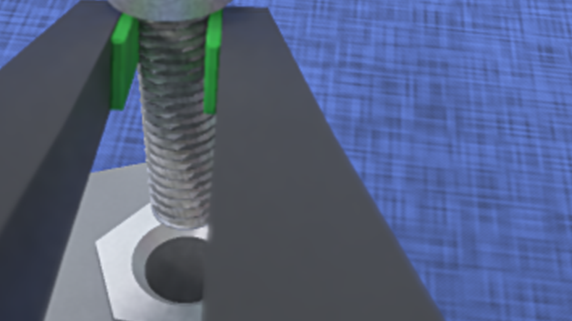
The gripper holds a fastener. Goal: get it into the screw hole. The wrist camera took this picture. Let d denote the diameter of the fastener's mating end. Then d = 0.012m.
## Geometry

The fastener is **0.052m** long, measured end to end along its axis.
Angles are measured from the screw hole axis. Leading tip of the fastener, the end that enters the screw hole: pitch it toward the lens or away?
Away
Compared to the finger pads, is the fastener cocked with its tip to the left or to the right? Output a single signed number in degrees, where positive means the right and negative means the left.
4.0
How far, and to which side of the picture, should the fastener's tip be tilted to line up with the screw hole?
3.8° to the left
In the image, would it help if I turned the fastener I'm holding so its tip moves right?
No
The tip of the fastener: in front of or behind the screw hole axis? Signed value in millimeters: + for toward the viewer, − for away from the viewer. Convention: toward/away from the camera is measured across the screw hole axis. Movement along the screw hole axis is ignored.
-4.7
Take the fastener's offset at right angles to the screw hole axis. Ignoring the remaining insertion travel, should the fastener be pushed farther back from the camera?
No.
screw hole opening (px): (186, 260)
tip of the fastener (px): (188, 205)
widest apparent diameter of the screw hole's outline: 85 px
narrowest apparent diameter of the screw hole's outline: 67 px
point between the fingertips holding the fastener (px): (175, 32)
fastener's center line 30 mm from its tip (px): (177, 48)
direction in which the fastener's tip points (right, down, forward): [-0.01, 0.85, 0.53]
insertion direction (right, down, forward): [-0.08, 0.79, 0.61]
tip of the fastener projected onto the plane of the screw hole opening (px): (187, 237)
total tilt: 6.7 degrees
